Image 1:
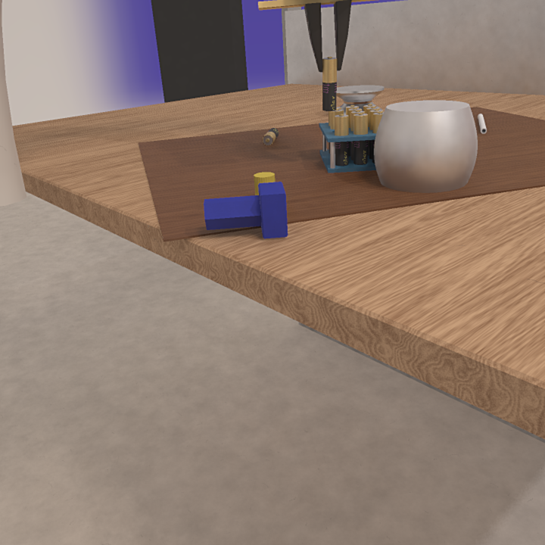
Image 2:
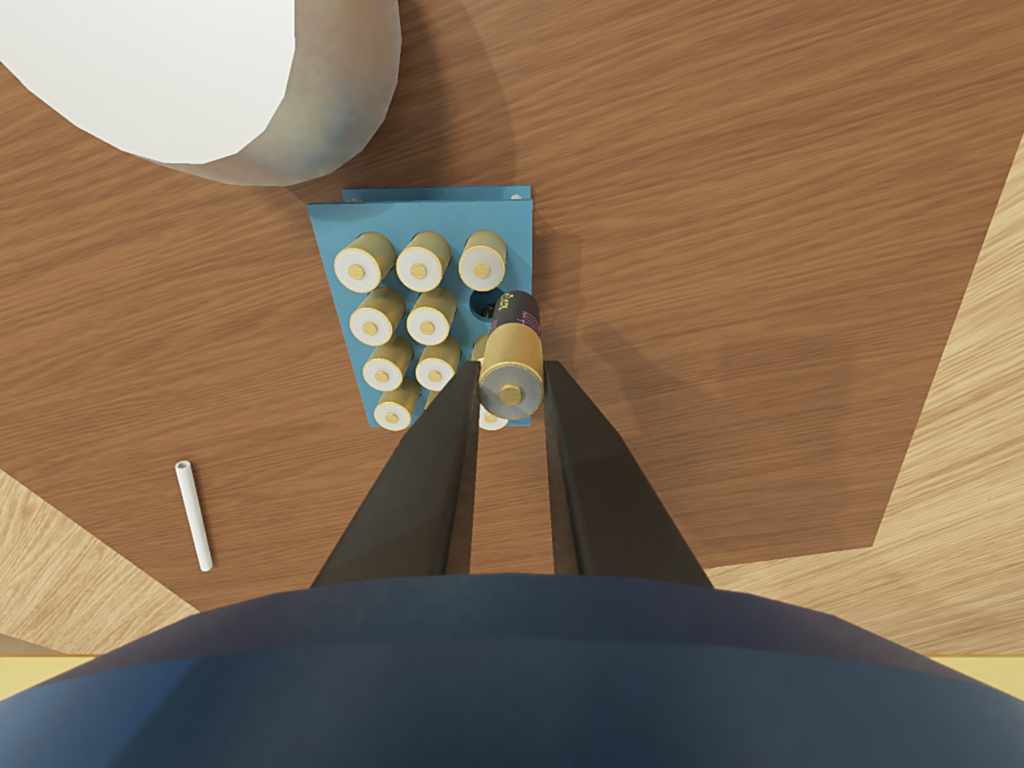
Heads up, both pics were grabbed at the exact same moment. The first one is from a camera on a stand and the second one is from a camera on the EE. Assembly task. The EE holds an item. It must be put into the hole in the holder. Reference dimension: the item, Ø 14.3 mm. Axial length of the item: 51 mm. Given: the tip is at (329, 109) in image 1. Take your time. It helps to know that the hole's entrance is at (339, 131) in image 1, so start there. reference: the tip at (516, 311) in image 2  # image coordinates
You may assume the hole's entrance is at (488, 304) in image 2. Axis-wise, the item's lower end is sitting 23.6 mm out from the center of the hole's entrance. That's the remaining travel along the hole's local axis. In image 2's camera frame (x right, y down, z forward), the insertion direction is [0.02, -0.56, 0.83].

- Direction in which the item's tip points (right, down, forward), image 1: [0.04, 0.88, 0.48]
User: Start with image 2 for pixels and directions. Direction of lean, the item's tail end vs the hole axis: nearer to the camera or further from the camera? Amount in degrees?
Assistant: Nearer, 4.3°
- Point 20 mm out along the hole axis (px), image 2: (484, 328)
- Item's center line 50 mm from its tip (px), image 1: (329, 58)
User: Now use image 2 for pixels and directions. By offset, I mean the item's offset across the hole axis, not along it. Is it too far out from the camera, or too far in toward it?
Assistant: Too far in toward the camera, 8.7 mm.
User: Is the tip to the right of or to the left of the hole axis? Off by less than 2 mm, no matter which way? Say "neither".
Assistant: Right
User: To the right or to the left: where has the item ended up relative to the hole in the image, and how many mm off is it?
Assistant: To the right, 9.9 mm
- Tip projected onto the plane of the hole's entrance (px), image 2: (517, 285)
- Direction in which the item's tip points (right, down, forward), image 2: [0.04, -0.50, 0.87]
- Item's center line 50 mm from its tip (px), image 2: (510, 393)
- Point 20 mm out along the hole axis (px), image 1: (339, 111)
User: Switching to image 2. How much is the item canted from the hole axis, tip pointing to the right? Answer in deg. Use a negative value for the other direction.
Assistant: +1.5
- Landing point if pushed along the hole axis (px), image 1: (329, 133)
